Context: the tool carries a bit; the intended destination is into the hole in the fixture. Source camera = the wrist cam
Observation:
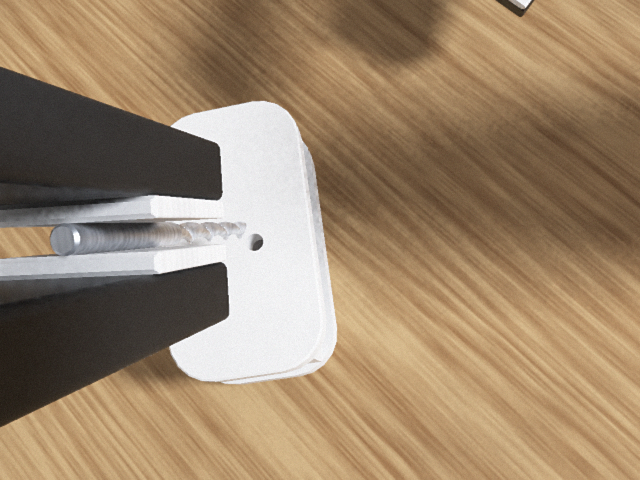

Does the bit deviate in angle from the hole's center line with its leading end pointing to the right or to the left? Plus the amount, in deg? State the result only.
right, 0.9°
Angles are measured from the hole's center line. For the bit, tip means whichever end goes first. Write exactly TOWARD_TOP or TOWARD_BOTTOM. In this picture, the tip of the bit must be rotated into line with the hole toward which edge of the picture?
TOWARD_BOTTOM
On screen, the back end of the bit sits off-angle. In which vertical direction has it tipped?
Down
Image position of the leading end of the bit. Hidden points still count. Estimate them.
(241,230)
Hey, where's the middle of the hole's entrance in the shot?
(254,242)
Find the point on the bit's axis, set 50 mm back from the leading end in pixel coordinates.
(108,237)
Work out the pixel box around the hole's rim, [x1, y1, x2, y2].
[245, 233, 263, 251]
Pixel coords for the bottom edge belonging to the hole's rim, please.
(254,251)
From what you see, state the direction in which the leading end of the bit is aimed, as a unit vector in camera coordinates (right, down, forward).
[0.18, -0.03, 0.98]
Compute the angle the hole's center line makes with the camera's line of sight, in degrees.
21.1°
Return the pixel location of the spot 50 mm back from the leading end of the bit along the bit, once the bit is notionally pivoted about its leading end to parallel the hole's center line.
(115,114)
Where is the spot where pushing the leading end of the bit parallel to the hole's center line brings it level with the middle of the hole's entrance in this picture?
(254,242)
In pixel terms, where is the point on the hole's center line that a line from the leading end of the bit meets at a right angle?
(241,230)
